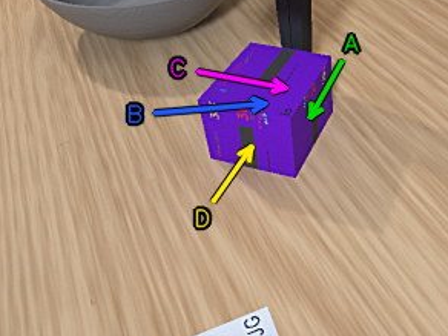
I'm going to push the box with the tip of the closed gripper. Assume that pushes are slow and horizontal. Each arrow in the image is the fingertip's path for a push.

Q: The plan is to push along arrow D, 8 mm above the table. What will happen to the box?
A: It slides along with almost no turn.
